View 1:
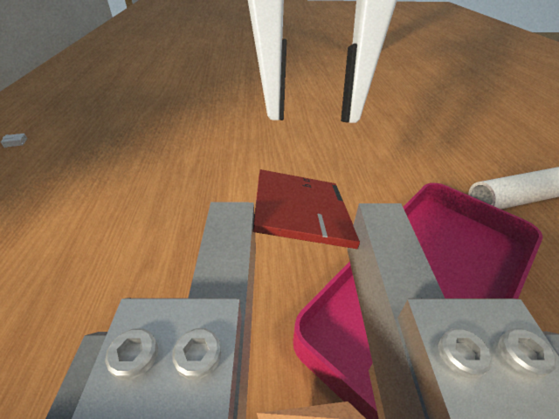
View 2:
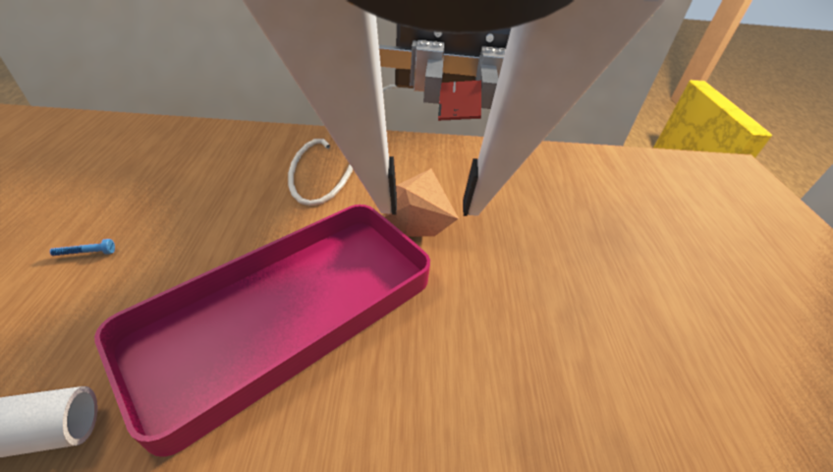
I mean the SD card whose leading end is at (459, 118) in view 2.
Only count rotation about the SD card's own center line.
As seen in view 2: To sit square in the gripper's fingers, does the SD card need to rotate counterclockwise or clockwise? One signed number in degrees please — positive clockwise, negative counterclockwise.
11

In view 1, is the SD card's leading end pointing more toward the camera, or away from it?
Away
